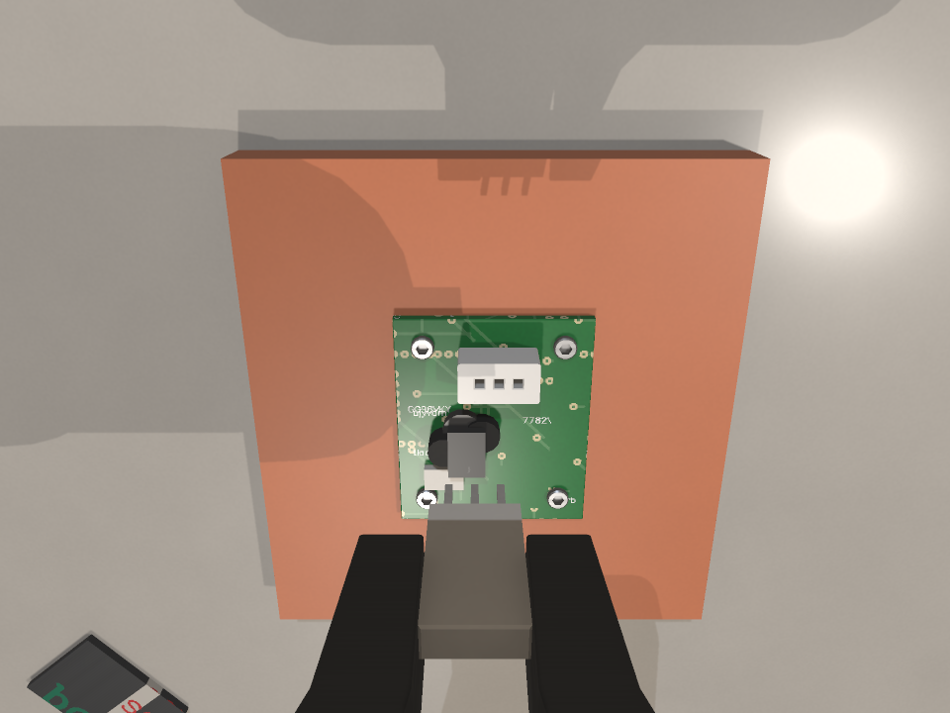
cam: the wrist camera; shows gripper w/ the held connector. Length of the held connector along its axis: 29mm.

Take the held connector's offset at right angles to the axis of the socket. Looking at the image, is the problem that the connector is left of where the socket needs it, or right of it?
It's left of it.
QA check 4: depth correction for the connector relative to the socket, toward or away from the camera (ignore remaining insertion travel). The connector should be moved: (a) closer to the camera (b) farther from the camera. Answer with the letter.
b
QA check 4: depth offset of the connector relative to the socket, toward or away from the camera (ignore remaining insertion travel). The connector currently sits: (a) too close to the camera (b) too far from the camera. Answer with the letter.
a
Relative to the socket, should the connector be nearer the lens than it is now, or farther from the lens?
Farther
